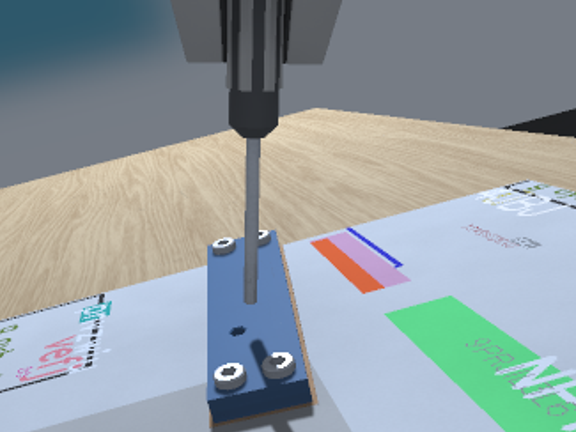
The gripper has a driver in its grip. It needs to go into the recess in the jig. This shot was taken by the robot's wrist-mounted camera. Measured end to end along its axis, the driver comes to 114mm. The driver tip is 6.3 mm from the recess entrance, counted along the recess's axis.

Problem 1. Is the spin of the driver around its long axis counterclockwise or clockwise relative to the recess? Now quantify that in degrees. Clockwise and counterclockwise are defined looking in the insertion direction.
Hard to tell from this view: probably between 38 degrees clockwise and 24 degrees counterclockwise. I'd look again from closer, or from another side.

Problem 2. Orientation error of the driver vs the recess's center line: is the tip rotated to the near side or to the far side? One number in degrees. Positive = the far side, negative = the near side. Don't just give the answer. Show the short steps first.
If it were straight, the driver would be seen about 63° from end-on
It's seen about 68° from end-on
Its tail end leans 68 - 63 = 5° to the far side, so its tip points to the near side
Final answer: -5

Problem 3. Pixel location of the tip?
[250, 302]

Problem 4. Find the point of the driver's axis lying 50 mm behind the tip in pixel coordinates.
[254, 75]

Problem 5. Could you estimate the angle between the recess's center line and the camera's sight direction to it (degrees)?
61 degrees

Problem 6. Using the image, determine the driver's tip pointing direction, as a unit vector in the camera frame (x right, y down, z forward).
[-0.01, 0.95, 0.31]

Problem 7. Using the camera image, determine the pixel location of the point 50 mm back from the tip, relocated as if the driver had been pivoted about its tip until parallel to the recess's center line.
[193, 86]

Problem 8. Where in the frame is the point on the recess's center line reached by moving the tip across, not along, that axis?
[231, 307]

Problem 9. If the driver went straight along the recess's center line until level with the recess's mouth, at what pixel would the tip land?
[256, 326]

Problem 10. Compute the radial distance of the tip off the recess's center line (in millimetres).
4.4 mm
